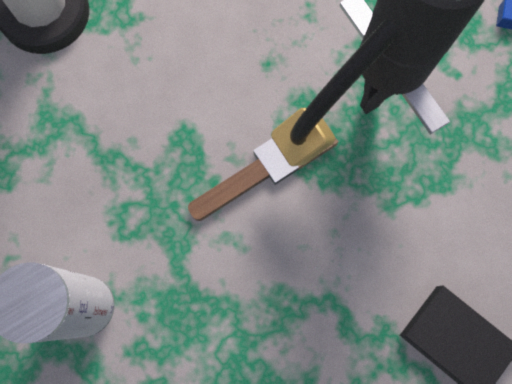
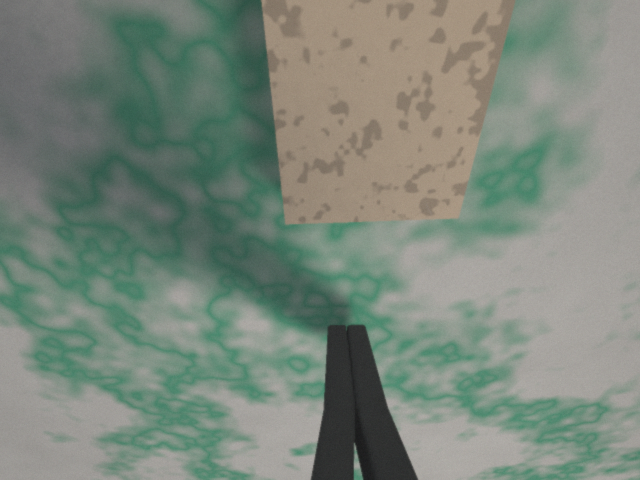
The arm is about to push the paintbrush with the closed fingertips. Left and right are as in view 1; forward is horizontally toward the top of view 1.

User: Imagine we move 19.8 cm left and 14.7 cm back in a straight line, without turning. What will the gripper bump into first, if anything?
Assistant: The paintbrush
